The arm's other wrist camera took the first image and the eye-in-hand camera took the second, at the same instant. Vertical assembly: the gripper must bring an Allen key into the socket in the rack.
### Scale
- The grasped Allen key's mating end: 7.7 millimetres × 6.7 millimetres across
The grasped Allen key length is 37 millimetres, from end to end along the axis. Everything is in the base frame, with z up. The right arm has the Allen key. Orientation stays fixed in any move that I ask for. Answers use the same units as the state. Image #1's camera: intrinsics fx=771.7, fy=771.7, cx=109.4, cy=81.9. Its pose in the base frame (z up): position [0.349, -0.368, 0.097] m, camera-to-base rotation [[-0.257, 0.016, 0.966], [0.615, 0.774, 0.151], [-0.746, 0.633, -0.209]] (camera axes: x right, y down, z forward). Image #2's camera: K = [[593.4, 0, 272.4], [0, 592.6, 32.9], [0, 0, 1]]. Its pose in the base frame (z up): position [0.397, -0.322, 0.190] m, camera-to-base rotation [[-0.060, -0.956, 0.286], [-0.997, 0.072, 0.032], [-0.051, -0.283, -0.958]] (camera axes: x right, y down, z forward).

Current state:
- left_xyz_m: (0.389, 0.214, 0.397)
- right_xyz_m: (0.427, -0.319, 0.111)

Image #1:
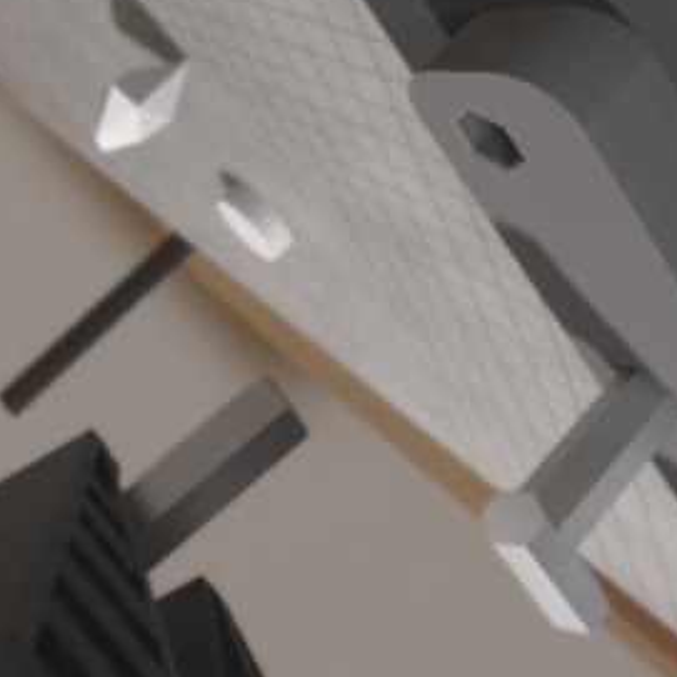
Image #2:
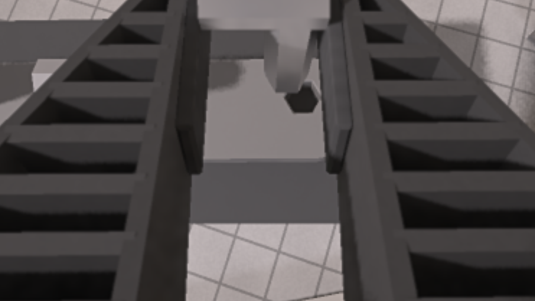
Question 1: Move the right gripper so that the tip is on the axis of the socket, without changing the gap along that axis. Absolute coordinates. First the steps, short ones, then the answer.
Now at (0.427, -0.319, 0.111)
Move by (0.003, -0.003, 0.000)
x: 0.427 + 0.003 = 0.430
y: -0.319 - 0.003 = -0.322
z: 0.111 + 0.000 = 0.111
So: (0.430, -0.322, 0.111)
